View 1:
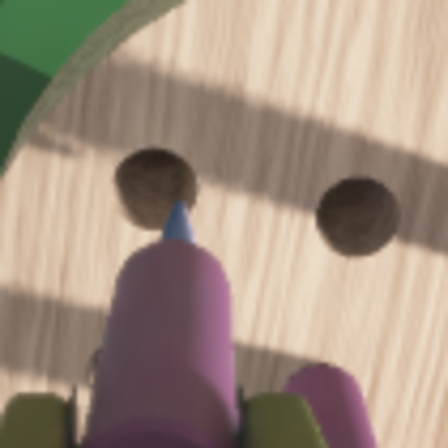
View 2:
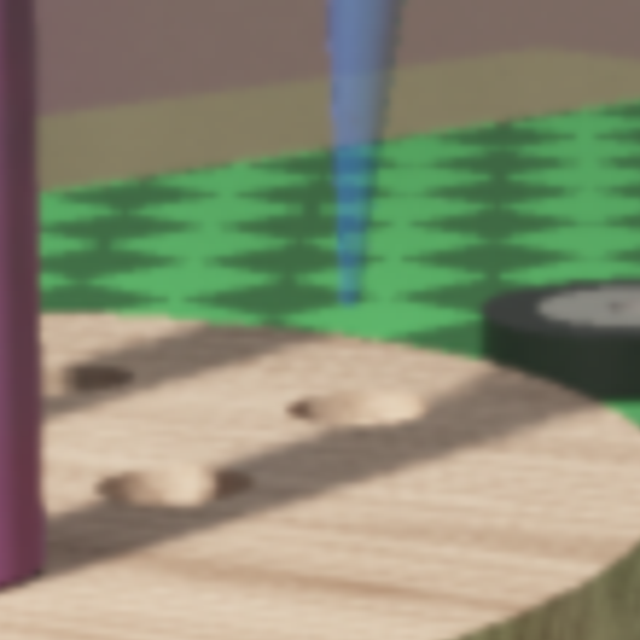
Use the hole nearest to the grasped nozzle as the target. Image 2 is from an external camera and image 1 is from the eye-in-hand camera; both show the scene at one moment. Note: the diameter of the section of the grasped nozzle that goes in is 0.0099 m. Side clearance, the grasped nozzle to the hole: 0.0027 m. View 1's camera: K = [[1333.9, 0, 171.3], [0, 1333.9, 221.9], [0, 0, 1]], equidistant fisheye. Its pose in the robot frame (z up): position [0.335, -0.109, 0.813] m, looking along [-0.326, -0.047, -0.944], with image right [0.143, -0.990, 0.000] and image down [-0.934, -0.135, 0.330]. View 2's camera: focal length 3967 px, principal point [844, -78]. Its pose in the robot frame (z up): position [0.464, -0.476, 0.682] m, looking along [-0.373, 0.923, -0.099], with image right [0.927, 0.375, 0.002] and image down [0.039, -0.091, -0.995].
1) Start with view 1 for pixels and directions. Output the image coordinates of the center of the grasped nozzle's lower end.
[180, 207]

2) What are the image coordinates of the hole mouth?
[154, 189]

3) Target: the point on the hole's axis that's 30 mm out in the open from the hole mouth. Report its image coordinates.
[151, 249]

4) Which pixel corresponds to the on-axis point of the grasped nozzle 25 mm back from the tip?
[176, 252]

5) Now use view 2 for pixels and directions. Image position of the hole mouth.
[359, 407]

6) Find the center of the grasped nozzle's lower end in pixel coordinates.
[350, 302]

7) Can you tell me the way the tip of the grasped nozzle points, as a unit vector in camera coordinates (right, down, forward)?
[-0.06, 0.99, 0.08]

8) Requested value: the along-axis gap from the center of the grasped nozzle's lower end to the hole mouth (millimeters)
12

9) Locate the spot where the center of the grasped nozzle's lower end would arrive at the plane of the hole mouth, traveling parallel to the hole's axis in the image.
[351, 417]

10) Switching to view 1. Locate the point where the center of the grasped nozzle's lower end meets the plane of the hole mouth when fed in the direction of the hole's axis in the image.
[179, 185]

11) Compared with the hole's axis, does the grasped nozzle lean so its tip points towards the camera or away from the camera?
away

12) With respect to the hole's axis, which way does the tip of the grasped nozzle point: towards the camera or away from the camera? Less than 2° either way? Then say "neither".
away

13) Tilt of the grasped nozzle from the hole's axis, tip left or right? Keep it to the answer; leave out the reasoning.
right

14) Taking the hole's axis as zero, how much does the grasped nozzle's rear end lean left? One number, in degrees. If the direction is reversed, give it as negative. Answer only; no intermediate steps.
2
